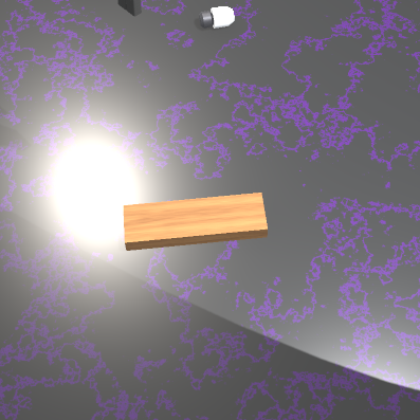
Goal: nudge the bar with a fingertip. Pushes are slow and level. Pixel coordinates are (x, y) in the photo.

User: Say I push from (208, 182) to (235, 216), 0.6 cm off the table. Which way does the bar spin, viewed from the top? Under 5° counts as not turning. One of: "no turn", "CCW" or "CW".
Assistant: CW
